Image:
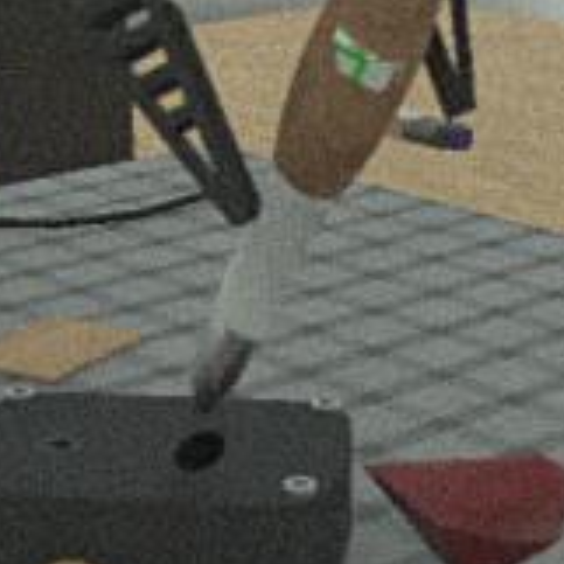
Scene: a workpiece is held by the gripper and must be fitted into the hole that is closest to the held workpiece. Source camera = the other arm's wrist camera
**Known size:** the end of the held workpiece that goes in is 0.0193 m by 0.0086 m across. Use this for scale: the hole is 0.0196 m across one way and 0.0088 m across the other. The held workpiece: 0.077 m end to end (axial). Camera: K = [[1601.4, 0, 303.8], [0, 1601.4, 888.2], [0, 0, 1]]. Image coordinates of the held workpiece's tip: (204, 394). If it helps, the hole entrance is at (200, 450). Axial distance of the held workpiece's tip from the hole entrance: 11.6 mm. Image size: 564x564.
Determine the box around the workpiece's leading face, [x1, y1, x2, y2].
[190, 375, 218, 414]
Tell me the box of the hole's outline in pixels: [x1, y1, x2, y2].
[173, 430, 226, 471]
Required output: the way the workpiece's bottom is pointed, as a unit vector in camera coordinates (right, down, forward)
[-0.40, 0.54, 0.74]
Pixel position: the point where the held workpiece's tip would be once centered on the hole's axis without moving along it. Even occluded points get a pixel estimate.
(197, 385)
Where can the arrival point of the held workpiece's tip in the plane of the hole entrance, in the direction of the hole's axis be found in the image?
(207, 460)
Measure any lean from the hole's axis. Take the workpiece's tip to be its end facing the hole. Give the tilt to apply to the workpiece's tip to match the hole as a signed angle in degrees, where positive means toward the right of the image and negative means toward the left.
+23°
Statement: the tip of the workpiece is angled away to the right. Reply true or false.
false
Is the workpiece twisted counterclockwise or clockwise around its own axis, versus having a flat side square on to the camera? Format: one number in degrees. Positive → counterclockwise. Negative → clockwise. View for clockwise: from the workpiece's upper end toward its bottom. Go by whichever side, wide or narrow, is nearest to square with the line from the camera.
5
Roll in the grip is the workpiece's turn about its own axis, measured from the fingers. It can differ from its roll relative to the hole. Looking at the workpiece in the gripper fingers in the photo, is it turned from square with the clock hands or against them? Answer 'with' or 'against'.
with
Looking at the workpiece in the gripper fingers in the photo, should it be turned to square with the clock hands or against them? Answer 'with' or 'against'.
against
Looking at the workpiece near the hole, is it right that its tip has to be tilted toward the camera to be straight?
Yes
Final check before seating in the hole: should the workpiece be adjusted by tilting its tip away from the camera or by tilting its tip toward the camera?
It should be adjusted by tilting its tip 19° toward the camera.
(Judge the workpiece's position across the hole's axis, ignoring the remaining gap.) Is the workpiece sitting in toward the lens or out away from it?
in
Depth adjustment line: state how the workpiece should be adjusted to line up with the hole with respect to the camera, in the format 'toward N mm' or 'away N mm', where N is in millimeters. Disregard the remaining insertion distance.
away 4.7 mm
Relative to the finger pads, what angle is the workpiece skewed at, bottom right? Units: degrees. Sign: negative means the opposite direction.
-48
